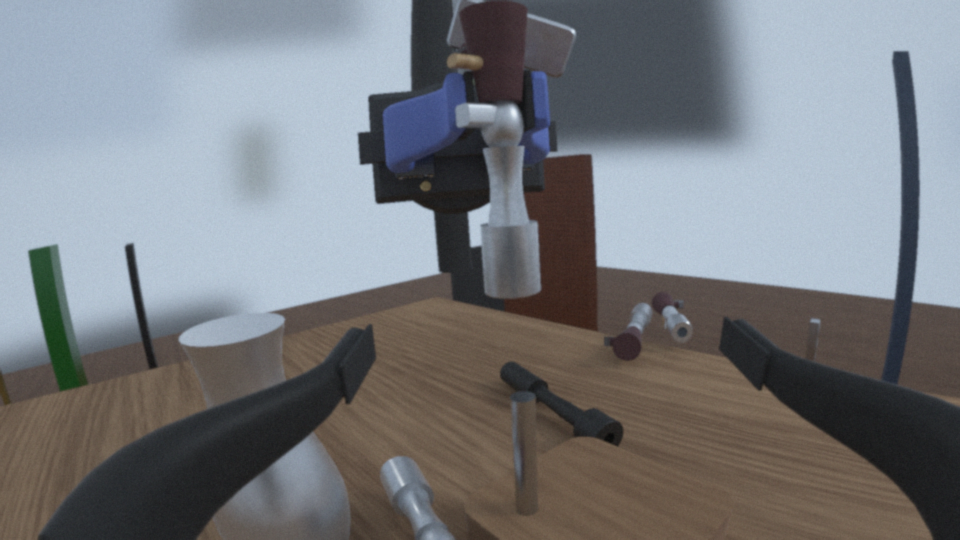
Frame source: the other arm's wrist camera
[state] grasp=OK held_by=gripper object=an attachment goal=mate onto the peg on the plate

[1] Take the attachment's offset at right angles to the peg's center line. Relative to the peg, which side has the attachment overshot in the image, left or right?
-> Left
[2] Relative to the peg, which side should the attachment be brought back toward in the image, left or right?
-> Right
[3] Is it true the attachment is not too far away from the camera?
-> No
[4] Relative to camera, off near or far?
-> Far
